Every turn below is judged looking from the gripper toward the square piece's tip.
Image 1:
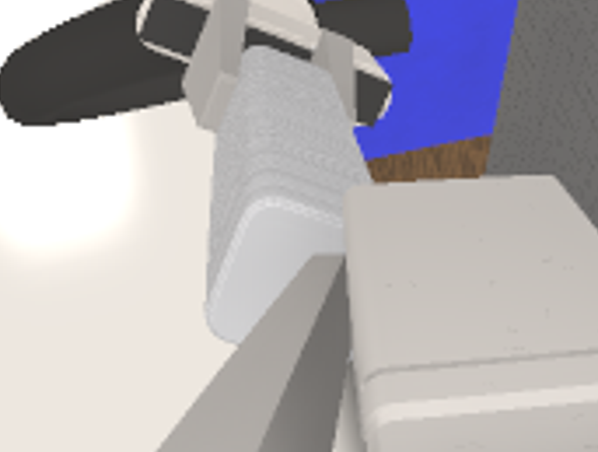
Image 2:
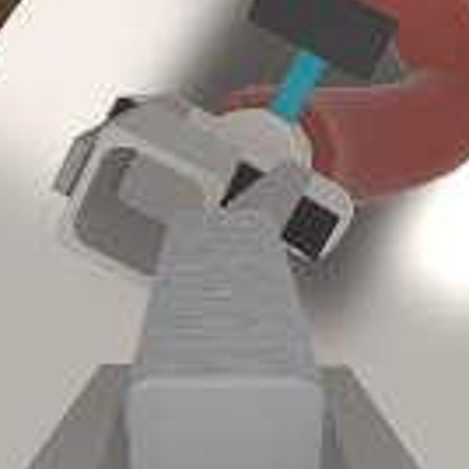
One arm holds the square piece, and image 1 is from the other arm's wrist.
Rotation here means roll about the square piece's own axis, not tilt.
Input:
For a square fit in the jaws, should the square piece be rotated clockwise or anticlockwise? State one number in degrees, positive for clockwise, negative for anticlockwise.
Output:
0
